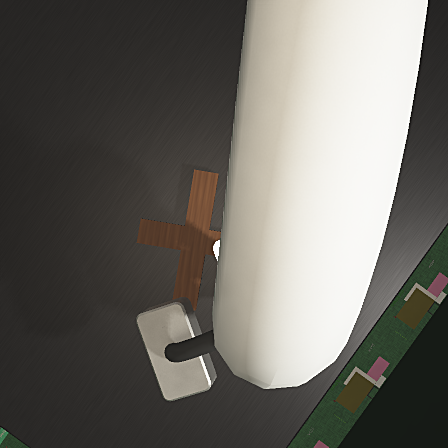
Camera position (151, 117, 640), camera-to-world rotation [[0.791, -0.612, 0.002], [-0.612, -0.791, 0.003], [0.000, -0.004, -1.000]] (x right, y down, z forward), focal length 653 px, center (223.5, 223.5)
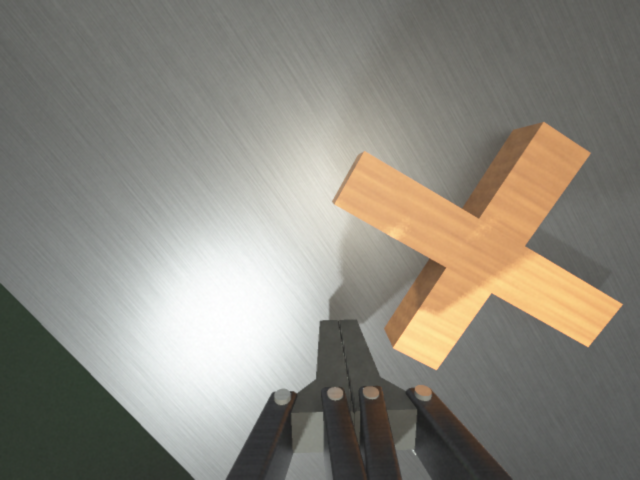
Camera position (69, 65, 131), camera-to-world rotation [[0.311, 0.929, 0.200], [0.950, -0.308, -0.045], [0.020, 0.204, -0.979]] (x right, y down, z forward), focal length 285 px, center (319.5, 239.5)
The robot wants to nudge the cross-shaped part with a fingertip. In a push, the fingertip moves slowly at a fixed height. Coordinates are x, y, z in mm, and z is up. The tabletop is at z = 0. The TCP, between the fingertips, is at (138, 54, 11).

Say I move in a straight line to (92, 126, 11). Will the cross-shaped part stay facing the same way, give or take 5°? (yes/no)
no

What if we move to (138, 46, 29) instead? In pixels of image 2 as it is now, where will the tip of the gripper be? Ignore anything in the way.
(323, 363)

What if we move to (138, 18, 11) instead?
(266, 355)

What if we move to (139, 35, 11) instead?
(301, 346)
